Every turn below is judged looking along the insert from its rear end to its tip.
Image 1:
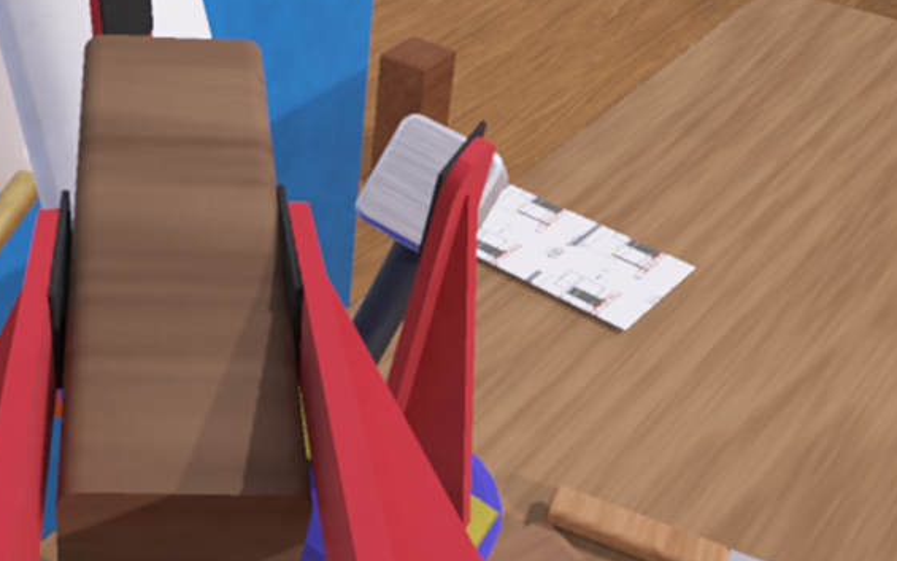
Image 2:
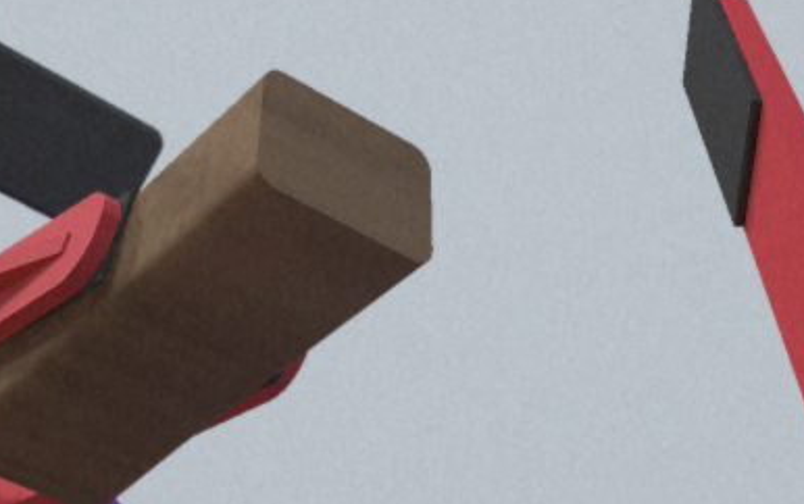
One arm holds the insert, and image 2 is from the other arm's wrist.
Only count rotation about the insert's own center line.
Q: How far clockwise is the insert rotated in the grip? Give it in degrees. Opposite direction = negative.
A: 4.3
